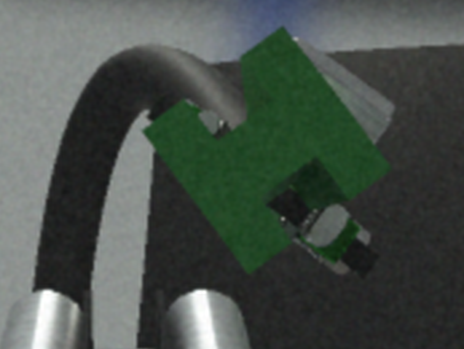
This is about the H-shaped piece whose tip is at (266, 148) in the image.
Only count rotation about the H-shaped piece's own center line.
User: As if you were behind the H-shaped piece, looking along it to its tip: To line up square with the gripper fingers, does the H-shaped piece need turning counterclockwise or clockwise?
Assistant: clockwise
